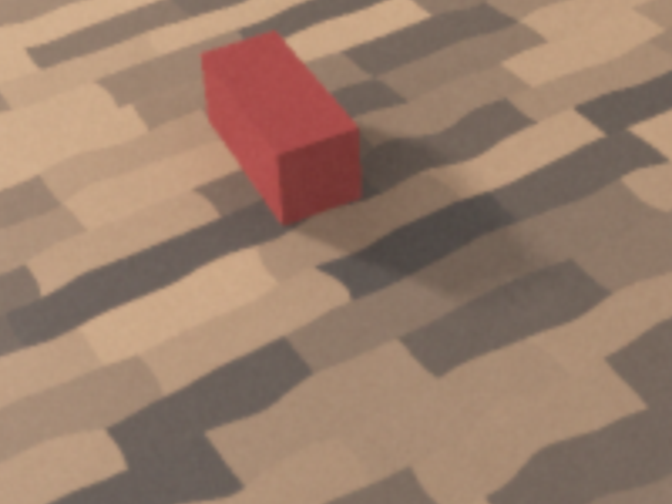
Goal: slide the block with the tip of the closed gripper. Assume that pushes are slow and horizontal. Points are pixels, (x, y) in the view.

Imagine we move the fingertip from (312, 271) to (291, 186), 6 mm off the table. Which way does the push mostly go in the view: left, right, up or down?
up

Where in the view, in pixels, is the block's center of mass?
(279, 124)

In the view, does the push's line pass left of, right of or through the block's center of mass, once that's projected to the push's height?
Through it

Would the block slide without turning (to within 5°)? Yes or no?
Yes
